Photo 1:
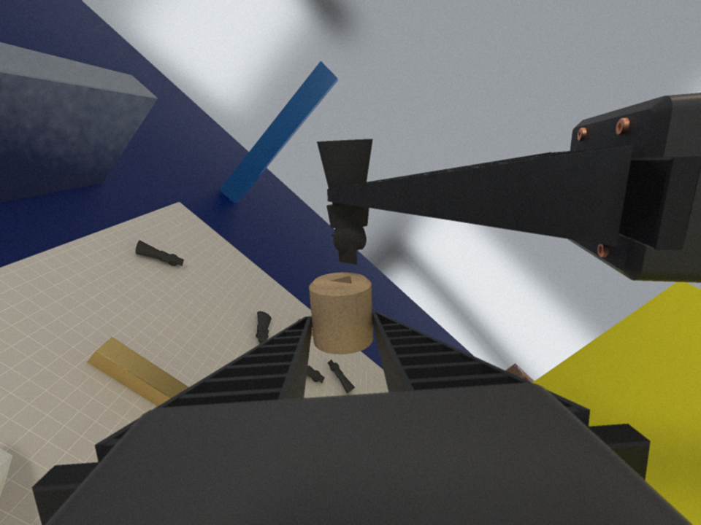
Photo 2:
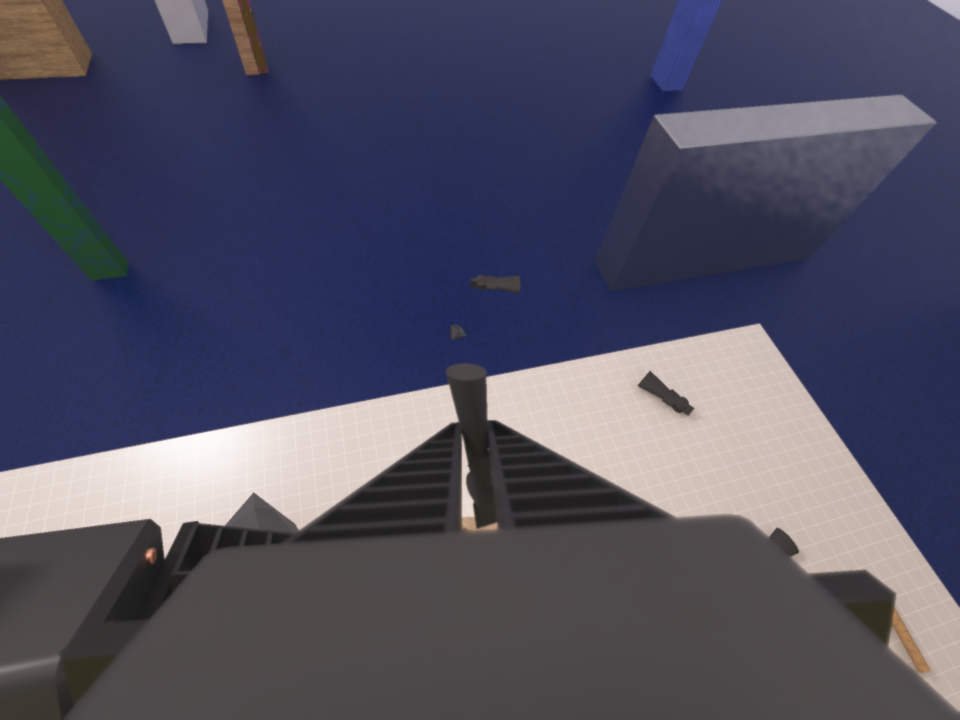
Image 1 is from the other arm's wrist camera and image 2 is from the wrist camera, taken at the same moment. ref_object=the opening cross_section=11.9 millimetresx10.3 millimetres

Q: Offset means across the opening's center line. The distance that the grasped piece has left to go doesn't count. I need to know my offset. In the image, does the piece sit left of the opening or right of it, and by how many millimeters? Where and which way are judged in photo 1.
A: Right of it, 3.9 mm
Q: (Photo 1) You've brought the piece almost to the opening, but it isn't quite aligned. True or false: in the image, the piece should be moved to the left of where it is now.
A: True
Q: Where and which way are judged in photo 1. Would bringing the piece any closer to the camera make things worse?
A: No
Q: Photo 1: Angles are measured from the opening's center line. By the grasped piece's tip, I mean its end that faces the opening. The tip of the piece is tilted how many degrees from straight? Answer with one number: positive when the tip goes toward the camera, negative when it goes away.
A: -5°
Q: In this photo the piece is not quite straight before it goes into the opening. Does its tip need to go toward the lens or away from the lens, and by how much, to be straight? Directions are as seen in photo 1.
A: Toward the lens, 5°
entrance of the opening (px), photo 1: (343, 279)
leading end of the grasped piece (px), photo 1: (350, 261)
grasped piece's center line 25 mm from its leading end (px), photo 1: (348, 208)
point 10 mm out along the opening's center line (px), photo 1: (342, 258)
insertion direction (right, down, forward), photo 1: [0.04, 0.96, 0.27]
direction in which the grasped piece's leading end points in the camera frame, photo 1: [0.05, 0.94, 0.35]
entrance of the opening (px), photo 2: (470, 536)
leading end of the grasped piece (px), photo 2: (487, 521)
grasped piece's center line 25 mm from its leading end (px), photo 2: (477, 454)
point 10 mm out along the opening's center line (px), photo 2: (468, 511)
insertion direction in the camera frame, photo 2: [0.05, 0.98, 0.21]
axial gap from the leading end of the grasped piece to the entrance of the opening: 7.0 mm
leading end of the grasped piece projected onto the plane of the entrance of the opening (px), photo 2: (488, 539)
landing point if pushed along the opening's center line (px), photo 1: (351, 275)
